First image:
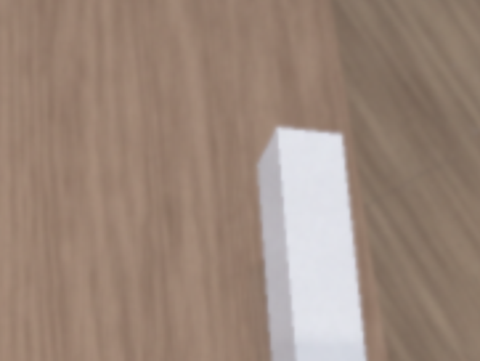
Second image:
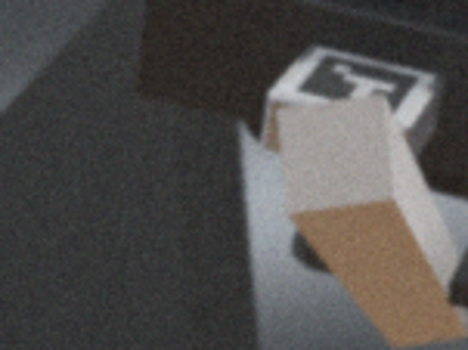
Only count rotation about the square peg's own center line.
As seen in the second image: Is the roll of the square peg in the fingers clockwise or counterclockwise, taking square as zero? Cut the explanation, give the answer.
counterclockwise
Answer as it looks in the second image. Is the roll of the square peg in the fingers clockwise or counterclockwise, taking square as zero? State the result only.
counterclockwise
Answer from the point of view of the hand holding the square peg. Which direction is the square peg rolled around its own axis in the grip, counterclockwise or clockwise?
clockwise
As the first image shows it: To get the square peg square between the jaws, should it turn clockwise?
no
